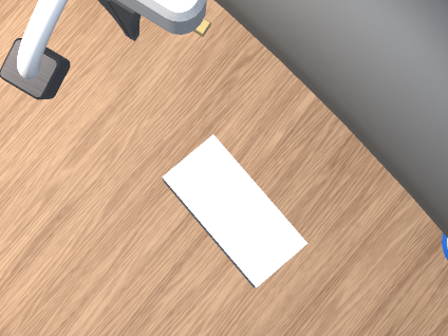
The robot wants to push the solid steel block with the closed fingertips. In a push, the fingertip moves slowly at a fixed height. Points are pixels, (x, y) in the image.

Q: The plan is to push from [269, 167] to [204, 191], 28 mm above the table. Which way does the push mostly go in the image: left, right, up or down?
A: left

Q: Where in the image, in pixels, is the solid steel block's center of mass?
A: [233, 211]

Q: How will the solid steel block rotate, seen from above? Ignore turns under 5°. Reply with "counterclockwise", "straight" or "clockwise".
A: counterclockwise
